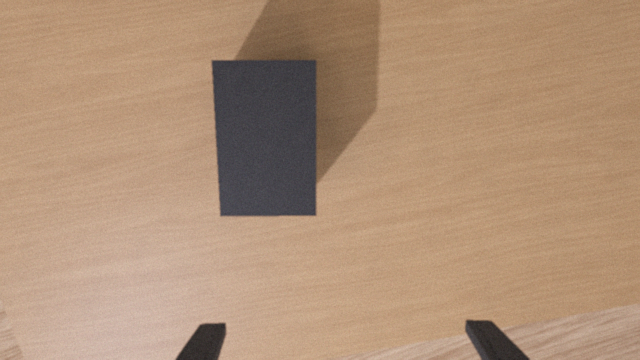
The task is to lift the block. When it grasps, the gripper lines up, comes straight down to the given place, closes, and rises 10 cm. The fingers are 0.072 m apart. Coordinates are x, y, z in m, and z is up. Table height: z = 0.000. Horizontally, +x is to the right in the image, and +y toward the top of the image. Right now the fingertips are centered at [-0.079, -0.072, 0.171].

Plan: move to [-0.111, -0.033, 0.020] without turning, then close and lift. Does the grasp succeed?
Yes.

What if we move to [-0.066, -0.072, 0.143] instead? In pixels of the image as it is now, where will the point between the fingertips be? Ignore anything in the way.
[376, 285]

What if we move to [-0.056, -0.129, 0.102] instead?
[381, 353]

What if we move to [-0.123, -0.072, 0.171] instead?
[200, 327]
